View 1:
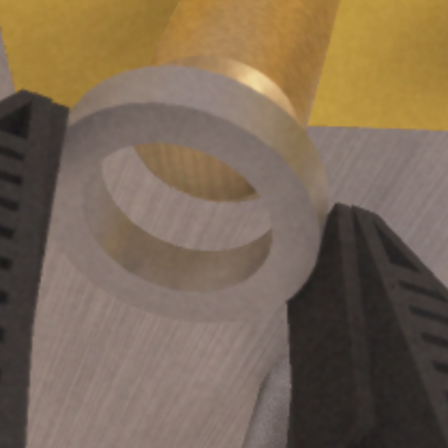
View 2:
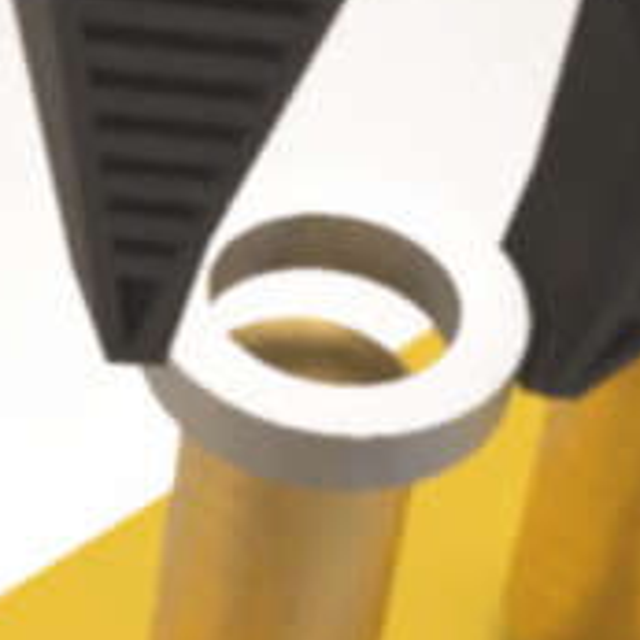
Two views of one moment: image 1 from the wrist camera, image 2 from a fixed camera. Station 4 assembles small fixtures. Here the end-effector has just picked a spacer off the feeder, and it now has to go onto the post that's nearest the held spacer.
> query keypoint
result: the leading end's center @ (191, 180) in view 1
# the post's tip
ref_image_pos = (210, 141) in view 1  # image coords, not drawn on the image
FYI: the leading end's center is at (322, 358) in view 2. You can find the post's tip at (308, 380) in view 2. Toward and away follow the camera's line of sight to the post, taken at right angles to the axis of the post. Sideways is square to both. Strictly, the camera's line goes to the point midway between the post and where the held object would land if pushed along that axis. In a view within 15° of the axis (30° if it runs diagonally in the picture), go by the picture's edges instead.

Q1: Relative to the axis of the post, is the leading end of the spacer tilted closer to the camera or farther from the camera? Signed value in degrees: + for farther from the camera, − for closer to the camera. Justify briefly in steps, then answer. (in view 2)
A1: If it were straight, the spacer would be seen about 49° from end-on
It's seen about 47° from end-on
Its back end leans 49 - 47 = 2° closer to the camera, so its leading end points farther from the camera
=> 2

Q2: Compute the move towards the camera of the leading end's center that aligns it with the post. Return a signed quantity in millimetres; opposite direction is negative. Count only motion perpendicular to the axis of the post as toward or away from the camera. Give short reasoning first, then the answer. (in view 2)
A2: View 2: leading end at (322, 358), post at (308, 380)
View 1: leading end at (191, 180), post at (210, 141)
Let g be the gap along the axis, d the offset away from view 2's camera, and s the offset to the right in view 2
s ≈ 0.8 mm
In view 2 it looks 1.7 mm out along the axis: 0.75 g + 0.66 d = 1.7
In view 1 it looks 4.2 mm out along the axis: 0.61 g - 0.68 d + 0.39 s = 4.2
Solving: g = 4.1 mm, d = -2.1 mm
=> -2.1
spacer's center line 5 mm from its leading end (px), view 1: (178, 214)
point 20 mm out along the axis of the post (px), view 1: (159, 277)
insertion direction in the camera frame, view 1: [0.14, -0.65, 0.75]
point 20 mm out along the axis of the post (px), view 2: (344, 165)
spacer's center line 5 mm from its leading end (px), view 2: (332, 307)
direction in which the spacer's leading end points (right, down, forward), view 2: [-0.04, 0.71, 0.70]
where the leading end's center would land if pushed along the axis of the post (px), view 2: (315, 400)
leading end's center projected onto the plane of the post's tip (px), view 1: (200, 156)

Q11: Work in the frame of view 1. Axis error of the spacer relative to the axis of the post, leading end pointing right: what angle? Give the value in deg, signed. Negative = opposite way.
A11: 0
